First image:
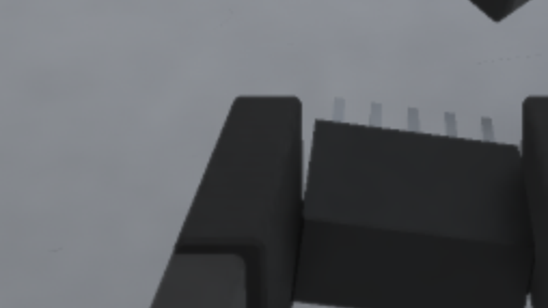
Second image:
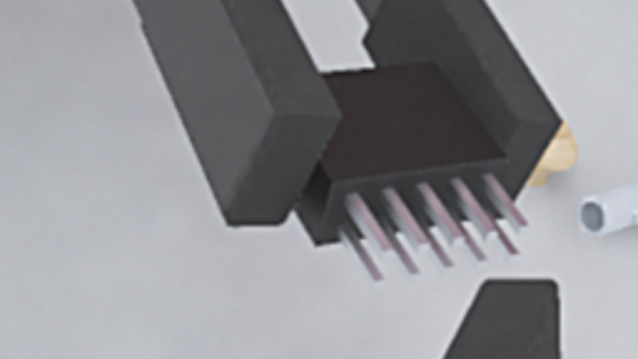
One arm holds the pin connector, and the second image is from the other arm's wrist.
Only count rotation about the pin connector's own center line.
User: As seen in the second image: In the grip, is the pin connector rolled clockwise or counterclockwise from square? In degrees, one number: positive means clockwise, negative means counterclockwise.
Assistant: -9
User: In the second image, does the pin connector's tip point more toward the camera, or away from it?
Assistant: toward
